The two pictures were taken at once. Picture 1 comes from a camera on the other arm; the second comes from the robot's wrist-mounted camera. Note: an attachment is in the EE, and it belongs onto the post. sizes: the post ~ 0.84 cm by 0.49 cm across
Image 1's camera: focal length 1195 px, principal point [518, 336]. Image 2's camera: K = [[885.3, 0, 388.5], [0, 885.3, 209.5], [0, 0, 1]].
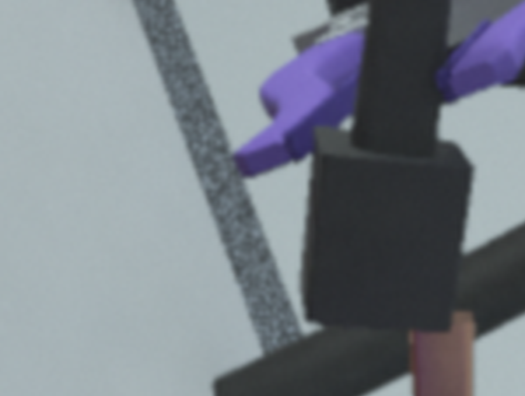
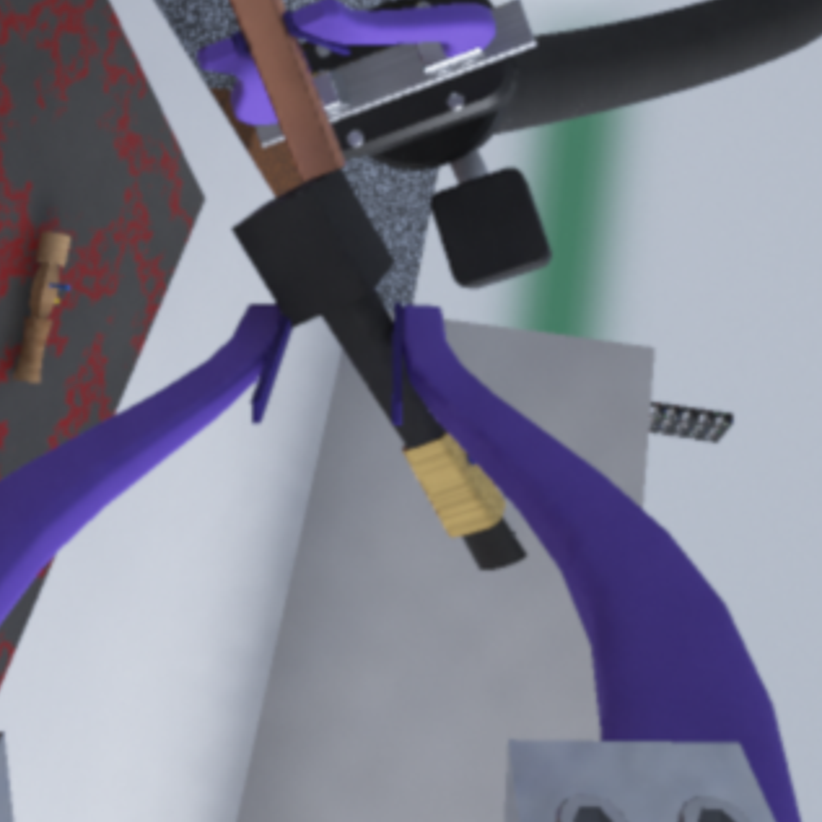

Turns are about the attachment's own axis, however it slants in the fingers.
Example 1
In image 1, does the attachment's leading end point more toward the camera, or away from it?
Away
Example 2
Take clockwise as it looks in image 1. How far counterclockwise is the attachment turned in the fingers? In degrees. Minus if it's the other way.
19
